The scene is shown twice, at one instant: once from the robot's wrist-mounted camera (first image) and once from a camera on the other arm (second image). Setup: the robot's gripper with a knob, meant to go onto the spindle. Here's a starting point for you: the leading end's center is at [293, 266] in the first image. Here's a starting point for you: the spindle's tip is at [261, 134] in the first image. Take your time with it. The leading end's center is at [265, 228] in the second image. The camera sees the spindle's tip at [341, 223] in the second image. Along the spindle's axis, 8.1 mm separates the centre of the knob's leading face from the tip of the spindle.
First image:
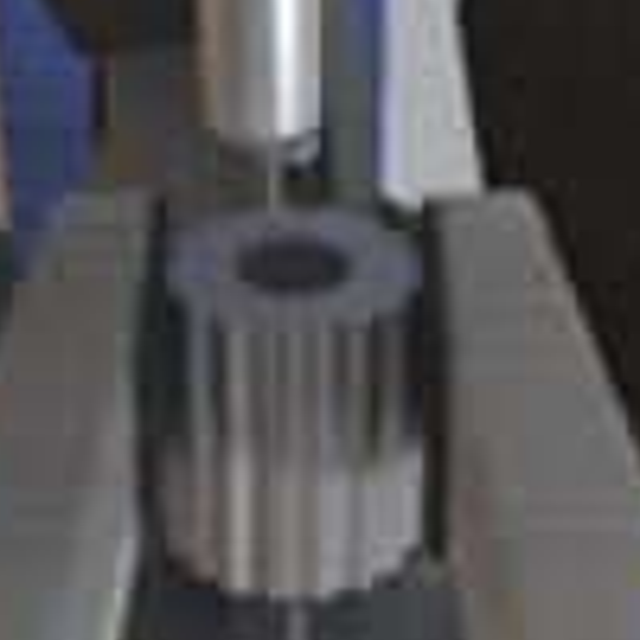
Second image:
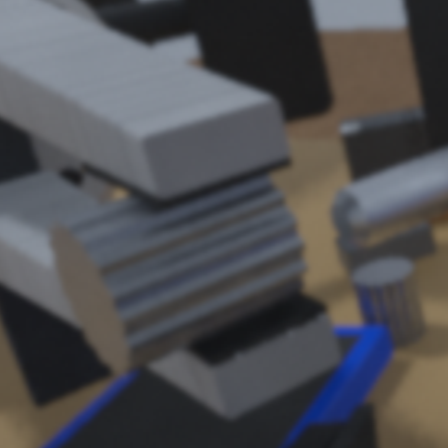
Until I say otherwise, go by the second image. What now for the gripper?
Tilt the knob's back end 2.4° to the far side, pivoting on its leading end. Move the knob 2.7 mm toward the bottom of the picture and 1.4 mm to the near side. Then slide it straight on.
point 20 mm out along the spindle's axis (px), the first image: [263, 414]
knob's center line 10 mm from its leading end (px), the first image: [293, 402]
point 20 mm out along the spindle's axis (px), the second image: [175, 289]
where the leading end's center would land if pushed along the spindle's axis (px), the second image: [327, 203]
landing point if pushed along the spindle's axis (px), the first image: [292, 148]

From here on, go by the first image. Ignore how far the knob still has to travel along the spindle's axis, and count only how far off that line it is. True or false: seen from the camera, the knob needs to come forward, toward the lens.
False
